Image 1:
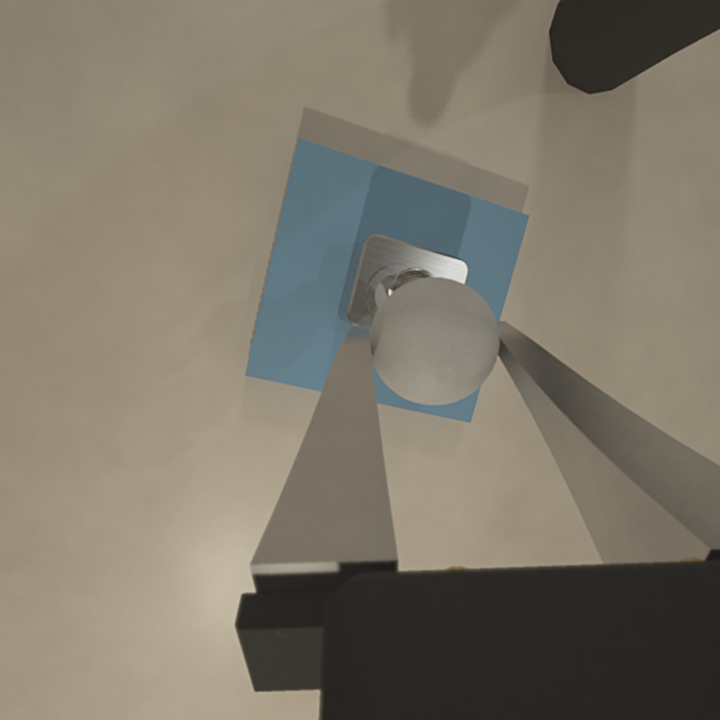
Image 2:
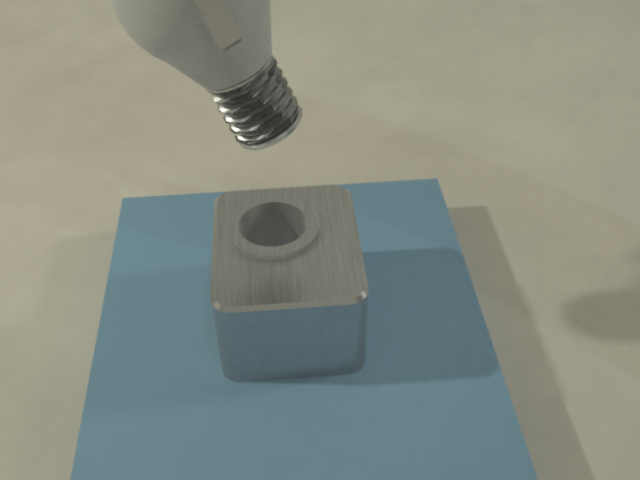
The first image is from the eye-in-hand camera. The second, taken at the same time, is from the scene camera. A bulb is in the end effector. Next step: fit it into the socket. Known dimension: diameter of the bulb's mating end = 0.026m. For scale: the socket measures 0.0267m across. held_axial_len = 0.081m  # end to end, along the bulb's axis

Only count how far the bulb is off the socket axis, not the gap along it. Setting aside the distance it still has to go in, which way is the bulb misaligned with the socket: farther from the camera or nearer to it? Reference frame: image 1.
Nearer
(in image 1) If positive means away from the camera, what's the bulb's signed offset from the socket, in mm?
-2.7 mm
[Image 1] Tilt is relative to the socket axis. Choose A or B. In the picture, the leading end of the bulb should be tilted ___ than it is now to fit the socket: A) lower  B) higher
A
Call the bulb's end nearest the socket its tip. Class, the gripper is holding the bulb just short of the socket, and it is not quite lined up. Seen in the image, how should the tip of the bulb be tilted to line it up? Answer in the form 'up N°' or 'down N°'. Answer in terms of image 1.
down 21°
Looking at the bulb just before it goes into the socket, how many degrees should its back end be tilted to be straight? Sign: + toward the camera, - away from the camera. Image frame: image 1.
-10°
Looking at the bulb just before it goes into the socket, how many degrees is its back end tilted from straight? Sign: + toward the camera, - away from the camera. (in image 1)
+10°
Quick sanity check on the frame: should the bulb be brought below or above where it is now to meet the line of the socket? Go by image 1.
Below
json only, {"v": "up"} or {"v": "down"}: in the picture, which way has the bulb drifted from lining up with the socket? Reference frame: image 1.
{"v": "up"}
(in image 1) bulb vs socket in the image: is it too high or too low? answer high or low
high
